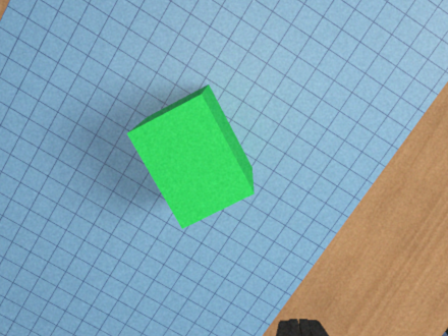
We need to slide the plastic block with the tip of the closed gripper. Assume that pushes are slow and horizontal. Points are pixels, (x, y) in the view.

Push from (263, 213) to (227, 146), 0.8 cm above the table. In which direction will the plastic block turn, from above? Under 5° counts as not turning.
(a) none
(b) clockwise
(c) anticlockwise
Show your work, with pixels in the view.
In the view, it goes mostly up.
The center of mass is at (196, 152). Projected to the push's height, it's at (199, 145).
The push's line passes right of the center of mass.
Pushing up, right of the center of mass, turns it counterclockwise.
Answer: c
